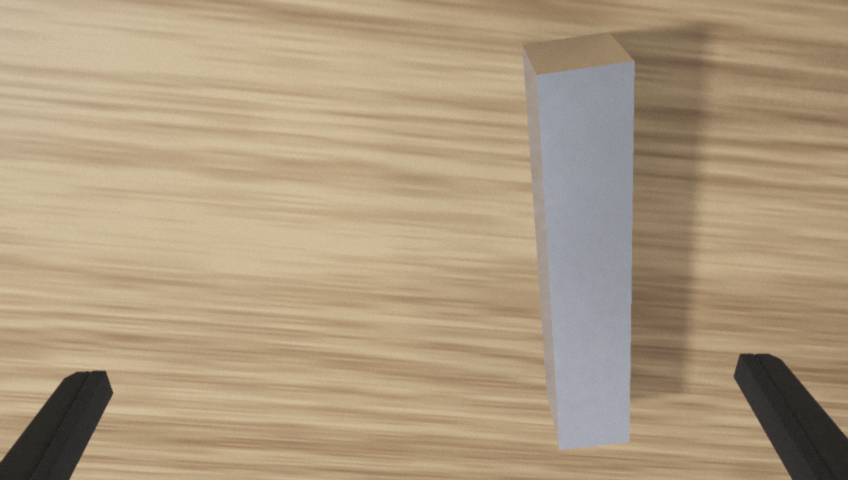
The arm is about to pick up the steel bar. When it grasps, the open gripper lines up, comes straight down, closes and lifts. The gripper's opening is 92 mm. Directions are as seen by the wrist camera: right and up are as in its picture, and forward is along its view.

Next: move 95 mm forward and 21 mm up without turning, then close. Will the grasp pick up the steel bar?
No.
